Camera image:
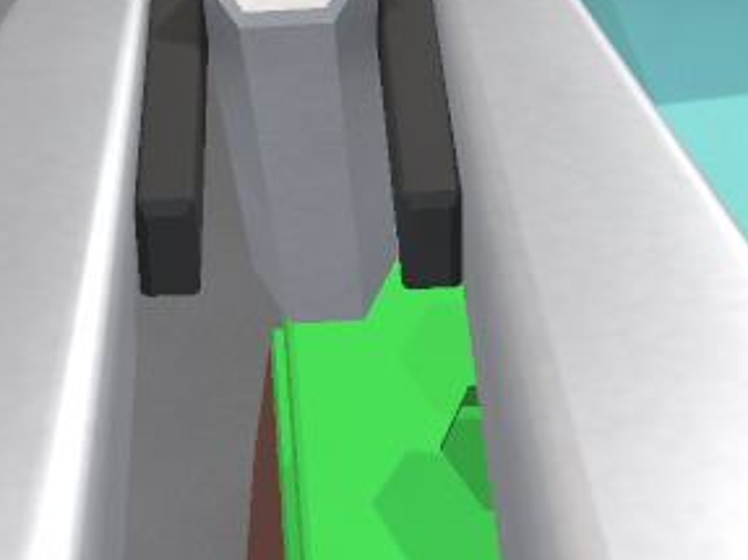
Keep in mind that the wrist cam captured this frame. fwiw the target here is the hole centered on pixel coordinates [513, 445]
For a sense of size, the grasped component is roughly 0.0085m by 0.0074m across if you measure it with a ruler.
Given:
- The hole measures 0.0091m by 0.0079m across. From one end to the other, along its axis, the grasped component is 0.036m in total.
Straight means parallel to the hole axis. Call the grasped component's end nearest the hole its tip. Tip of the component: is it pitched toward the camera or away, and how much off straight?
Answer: Away, 4°

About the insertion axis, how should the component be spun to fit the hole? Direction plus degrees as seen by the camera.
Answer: CCW 2°

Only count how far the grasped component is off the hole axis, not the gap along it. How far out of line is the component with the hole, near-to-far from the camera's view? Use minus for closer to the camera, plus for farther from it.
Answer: +2.6 mm

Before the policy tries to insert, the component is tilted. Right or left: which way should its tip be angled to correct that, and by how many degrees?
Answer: Left, 7 degrees

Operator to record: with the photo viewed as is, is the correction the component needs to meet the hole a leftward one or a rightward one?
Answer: Rightward

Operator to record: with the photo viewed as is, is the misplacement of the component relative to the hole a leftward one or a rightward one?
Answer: Leftward

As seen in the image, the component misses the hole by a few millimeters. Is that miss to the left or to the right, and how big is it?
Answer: To the left, 13.6 mm
